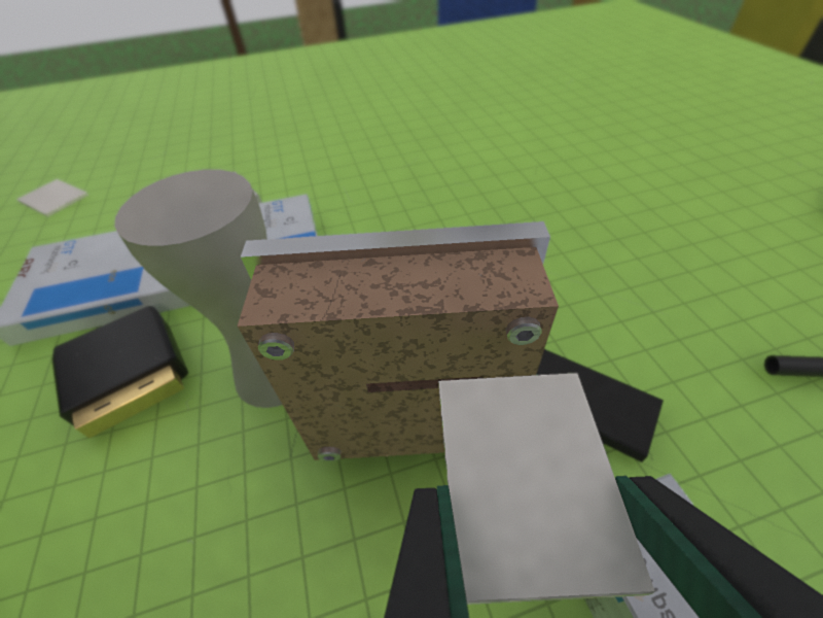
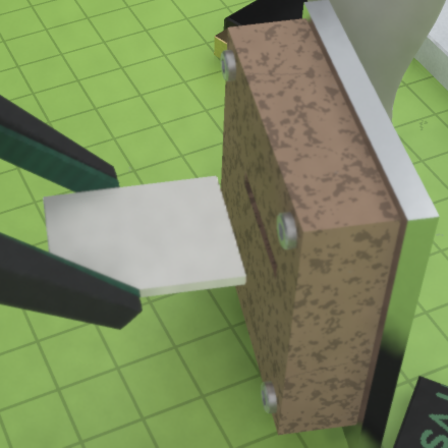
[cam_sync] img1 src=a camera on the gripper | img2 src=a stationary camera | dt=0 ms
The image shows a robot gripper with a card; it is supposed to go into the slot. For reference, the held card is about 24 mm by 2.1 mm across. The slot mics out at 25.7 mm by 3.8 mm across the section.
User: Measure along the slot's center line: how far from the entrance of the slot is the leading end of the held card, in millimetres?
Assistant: 9.5 mm

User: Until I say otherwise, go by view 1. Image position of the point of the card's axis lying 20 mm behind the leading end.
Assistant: (533, 498)

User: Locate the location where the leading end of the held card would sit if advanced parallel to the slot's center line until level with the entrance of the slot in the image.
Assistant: (497, 337)

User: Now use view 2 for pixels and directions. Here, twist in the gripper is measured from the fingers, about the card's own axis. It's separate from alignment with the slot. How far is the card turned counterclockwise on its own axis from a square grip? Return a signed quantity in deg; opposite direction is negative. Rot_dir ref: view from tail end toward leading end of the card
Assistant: 0

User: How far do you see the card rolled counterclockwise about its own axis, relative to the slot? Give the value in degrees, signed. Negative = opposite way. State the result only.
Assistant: 0

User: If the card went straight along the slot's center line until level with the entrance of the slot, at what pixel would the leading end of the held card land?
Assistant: (284, 220)

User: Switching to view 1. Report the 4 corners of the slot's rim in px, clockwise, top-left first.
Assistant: (365, 383), (484, 376), (482, 385), (368, 392)

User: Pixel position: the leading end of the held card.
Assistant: (506, 379)

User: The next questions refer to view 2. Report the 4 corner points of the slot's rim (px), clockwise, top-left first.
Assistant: (245, 170), (277, 266), (275, 279), (244, 183)

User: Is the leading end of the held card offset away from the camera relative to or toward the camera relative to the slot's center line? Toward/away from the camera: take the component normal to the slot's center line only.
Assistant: toward

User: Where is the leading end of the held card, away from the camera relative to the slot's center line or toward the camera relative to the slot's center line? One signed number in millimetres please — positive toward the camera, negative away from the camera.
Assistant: 20.9

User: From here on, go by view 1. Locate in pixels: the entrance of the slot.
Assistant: (425, 384)

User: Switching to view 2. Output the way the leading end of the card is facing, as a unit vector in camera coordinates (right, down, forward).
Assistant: [0.99, -0.12, 0.04]

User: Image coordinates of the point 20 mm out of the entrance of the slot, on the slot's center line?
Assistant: (158, 235)

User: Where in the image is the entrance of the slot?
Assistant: (259, 222)

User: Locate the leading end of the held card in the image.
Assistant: (230, 227)

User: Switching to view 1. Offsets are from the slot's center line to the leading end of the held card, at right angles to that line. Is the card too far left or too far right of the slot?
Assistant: right

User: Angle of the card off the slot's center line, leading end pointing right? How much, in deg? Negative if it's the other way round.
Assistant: 0
